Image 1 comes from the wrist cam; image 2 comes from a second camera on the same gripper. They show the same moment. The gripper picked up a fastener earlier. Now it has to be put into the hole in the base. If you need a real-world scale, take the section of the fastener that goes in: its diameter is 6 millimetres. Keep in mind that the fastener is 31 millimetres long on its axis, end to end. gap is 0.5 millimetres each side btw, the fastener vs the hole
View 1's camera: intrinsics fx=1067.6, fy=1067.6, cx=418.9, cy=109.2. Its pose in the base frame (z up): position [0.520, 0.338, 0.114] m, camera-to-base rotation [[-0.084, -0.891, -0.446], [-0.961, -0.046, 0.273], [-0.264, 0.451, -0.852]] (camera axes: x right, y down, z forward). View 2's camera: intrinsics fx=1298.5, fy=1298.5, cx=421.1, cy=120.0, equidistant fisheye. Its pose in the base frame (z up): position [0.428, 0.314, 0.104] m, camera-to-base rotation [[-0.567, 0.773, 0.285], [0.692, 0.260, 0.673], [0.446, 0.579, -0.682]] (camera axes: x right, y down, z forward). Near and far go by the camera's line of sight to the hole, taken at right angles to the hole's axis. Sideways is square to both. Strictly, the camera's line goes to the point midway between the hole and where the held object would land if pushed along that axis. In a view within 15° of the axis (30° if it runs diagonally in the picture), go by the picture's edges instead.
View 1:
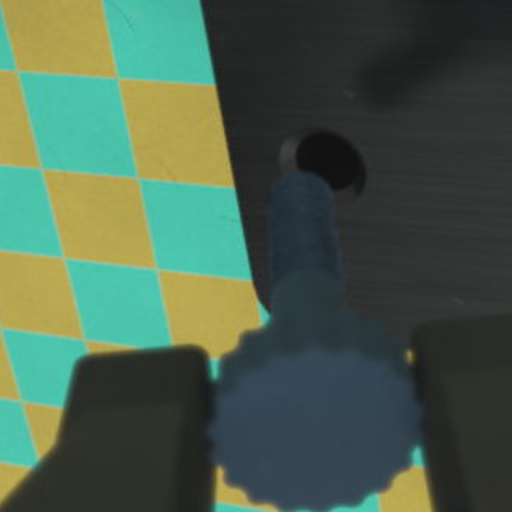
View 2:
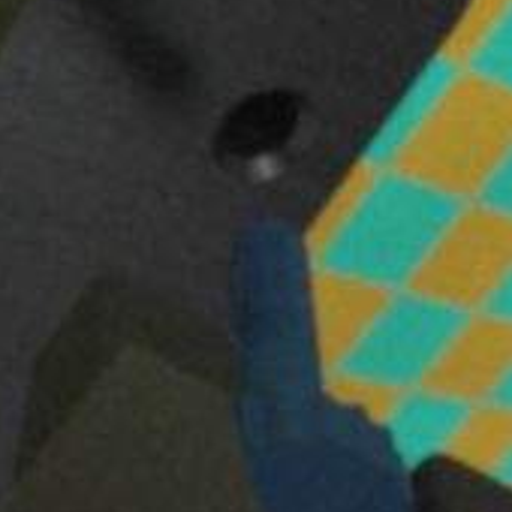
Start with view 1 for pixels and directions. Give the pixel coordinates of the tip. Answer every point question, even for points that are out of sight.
[300, 198]

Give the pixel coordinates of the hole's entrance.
[322, 168]

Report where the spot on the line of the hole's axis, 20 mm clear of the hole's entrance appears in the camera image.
[244, 282]

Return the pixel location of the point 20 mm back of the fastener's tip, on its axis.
[310, 333]

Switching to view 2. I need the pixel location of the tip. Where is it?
[269, 251]

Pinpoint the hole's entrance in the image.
[265, 135]

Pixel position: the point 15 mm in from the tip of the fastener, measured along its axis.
[278, 367]

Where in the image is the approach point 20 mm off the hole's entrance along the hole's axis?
[365, 296]

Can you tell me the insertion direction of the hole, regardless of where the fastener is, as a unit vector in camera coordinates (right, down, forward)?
[-0.45, -0.58, 0.68]

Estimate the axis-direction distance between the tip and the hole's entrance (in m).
0.0116

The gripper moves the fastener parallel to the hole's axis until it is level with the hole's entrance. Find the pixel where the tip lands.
[218, 161]

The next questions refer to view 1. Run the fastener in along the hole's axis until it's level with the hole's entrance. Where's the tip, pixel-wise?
[341, 138]

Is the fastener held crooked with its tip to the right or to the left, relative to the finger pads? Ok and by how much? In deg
0 degrees

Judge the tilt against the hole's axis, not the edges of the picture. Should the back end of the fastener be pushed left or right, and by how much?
Left, 18°

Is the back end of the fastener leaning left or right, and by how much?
Right, 18°

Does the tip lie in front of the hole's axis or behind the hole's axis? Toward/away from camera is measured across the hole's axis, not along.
in front

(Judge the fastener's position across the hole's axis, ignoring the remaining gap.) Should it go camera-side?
No.

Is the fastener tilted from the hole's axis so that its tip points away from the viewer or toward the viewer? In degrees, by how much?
14 degrees away

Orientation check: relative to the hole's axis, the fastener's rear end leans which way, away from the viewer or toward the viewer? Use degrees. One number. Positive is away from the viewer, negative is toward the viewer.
-14
